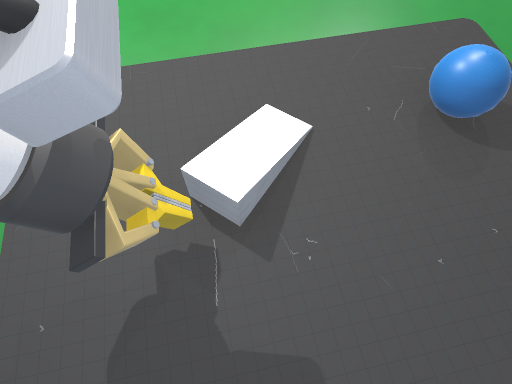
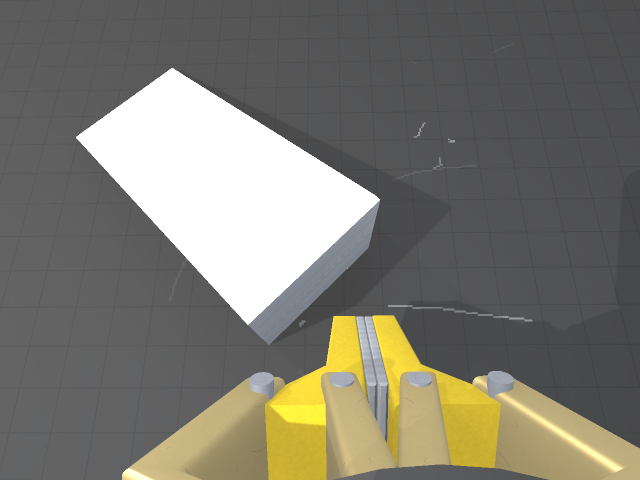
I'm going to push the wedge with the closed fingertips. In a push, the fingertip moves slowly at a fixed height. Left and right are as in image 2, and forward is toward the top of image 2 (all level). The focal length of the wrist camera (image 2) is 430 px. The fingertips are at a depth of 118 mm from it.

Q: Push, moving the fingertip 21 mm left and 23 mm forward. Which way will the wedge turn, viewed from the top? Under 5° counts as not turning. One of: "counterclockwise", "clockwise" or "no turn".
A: no turn
